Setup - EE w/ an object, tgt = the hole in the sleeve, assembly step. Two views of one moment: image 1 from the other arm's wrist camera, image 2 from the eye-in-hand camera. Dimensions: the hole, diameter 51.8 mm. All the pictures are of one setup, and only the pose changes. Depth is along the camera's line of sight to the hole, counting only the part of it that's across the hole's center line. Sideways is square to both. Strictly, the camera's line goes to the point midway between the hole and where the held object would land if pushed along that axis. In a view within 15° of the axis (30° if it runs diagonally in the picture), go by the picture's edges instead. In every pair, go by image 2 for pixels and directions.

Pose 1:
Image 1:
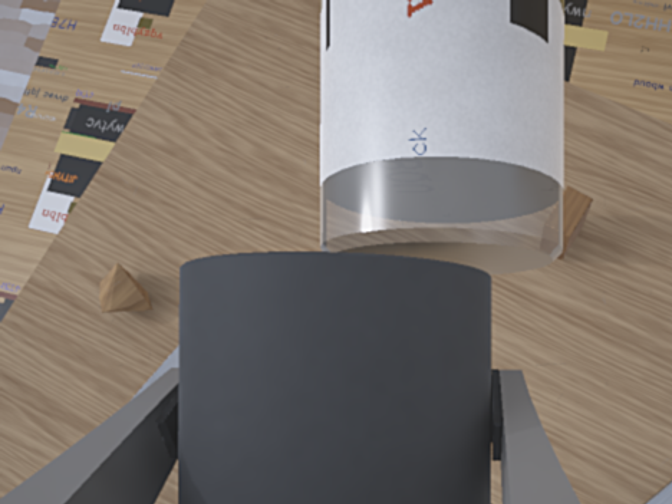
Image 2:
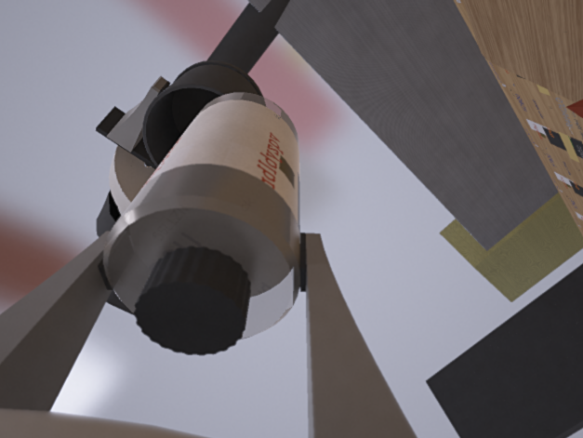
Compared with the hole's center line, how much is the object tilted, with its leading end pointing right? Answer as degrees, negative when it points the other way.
0
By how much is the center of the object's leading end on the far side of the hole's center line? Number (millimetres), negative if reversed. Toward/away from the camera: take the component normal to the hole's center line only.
-11
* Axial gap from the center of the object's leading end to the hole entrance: 5 mm

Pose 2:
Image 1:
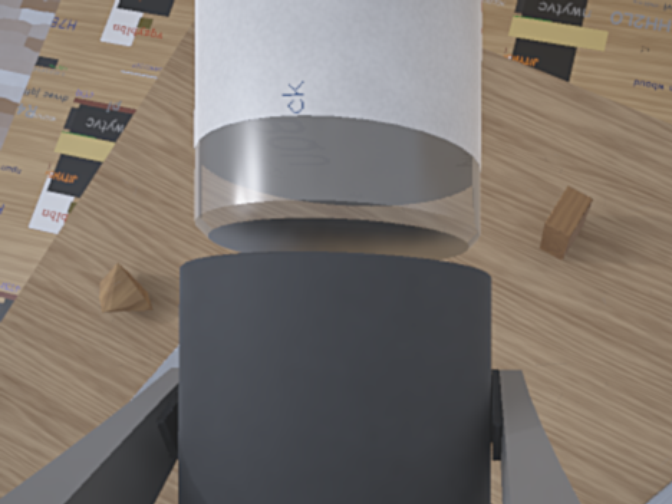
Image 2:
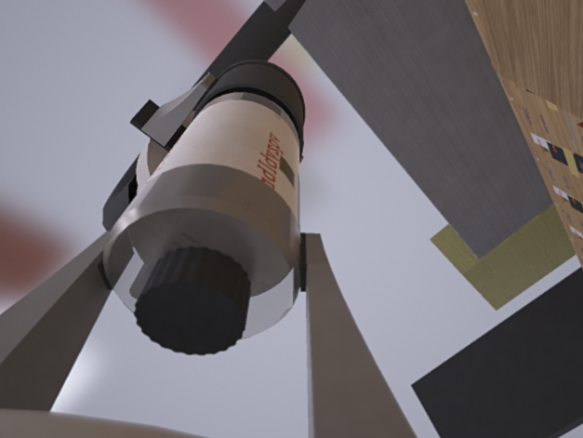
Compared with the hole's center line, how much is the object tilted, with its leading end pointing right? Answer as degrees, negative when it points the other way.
0
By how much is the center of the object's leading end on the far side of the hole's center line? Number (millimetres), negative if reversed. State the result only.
0
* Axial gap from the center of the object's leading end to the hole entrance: 6 mm
